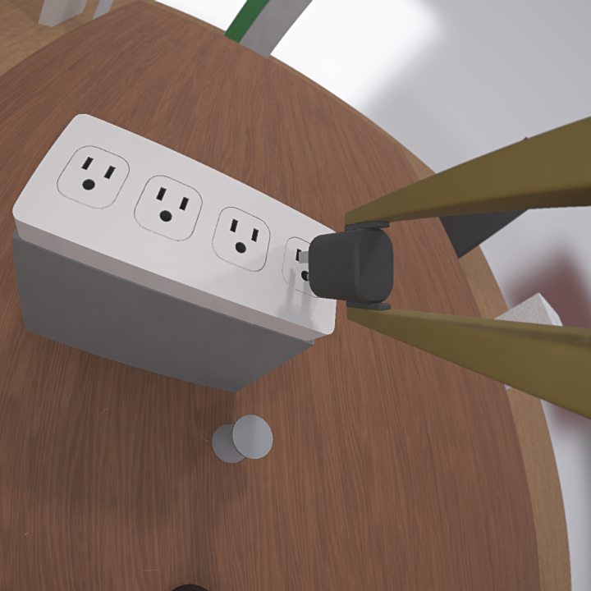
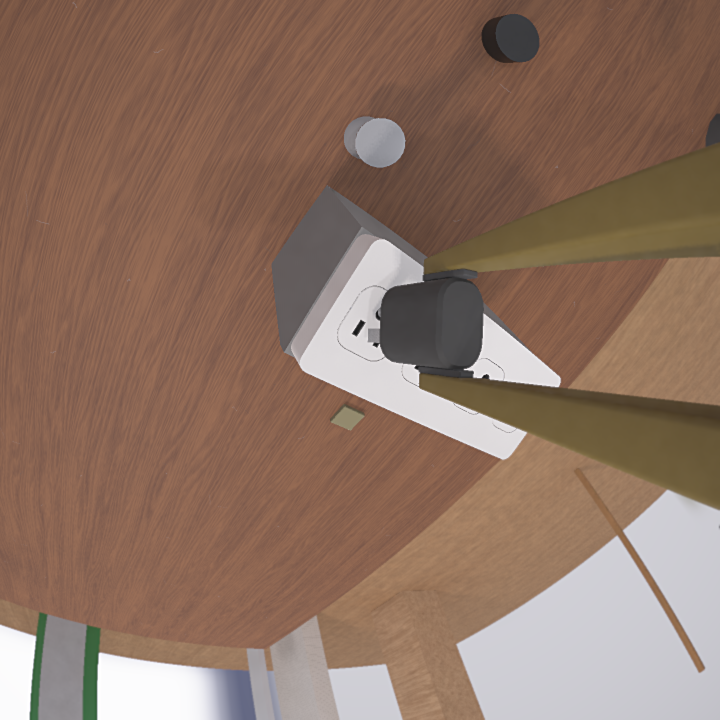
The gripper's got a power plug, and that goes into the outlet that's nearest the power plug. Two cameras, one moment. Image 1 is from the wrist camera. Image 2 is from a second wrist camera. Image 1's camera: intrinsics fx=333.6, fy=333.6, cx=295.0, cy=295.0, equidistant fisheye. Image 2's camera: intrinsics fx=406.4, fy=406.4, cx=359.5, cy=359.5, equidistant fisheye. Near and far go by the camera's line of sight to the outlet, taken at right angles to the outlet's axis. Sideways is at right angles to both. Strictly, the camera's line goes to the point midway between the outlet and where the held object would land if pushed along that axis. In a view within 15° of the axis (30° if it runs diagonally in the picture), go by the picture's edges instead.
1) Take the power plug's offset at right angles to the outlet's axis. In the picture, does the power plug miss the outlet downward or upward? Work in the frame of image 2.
It misses upward in the picture.

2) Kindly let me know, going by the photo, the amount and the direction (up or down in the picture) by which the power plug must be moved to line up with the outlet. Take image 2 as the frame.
Down, 1.8 mm

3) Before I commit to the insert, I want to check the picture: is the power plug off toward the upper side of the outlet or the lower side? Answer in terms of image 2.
It's off toward the upper side in the picture.

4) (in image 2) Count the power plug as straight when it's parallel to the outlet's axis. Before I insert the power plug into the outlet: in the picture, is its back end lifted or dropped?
Lifted

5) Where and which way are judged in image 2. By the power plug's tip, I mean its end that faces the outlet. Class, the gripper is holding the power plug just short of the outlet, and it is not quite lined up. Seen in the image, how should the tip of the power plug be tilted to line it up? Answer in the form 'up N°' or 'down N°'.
up 21°

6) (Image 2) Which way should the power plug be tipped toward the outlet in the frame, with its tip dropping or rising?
rising

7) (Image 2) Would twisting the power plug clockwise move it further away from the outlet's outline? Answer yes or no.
No

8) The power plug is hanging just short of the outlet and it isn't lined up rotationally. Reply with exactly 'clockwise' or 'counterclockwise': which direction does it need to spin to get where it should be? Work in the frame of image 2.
clockwise
